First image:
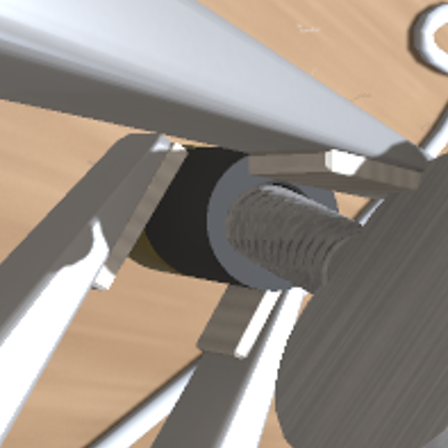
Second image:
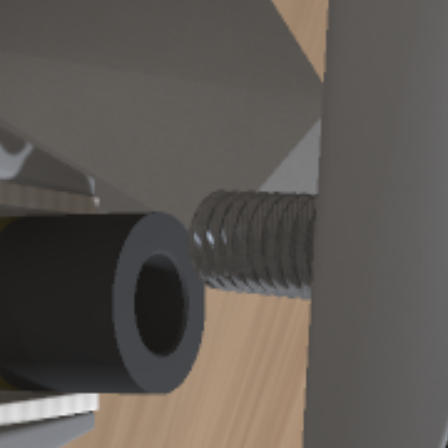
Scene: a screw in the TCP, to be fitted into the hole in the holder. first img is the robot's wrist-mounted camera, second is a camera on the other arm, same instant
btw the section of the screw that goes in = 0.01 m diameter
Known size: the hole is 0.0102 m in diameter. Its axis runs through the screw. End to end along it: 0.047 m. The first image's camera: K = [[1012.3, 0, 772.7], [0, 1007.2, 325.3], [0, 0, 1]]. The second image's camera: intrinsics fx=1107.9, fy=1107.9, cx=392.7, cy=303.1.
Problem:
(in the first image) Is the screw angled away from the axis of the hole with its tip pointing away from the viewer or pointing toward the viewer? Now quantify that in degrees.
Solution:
0 deg
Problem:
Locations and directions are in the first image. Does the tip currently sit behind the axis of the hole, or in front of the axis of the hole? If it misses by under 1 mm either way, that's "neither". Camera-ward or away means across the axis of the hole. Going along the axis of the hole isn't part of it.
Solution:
in front
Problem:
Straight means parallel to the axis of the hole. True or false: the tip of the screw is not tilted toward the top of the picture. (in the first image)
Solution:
False
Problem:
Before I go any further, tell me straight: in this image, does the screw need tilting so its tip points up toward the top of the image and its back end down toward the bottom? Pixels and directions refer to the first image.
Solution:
No
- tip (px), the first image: (262, 221)
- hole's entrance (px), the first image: (277, 221)
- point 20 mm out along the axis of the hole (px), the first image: (374, 234)
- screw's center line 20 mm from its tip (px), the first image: (361, 271)
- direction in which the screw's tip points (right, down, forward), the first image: [-0.80, -0.33, 0.49]
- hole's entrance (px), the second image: (162, 303)
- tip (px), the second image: (218, 240)
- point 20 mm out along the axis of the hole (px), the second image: (346, 303)
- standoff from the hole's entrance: 7.8 mm
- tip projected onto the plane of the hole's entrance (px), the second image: (147, 241)
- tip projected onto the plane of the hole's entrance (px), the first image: (226, 217)
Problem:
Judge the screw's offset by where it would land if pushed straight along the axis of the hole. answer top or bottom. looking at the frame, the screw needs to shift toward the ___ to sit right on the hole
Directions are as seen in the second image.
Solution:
bottom
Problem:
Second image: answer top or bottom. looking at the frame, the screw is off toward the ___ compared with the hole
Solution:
top
